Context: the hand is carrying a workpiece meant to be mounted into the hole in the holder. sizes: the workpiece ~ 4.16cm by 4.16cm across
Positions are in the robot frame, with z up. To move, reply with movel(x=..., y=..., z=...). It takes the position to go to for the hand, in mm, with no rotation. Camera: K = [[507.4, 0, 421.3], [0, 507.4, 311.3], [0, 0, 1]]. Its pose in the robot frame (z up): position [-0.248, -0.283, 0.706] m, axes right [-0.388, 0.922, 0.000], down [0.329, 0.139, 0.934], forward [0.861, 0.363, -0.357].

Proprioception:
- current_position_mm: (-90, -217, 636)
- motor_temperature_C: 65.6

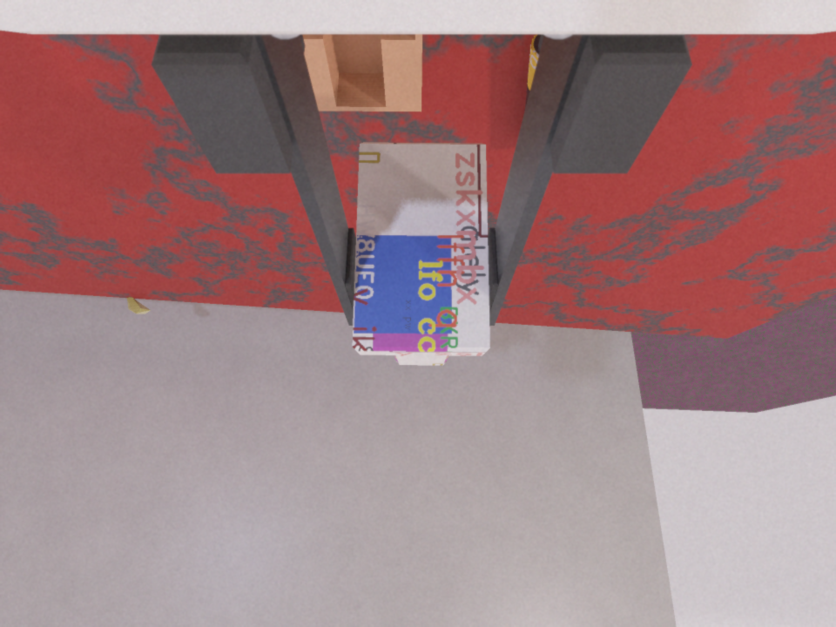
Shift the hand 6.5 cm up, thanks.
movel(x=-90, y=-217, z=701)
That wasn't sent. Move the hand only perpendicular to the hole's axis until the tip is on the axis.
movel(x=-103, y=-248, z=636)
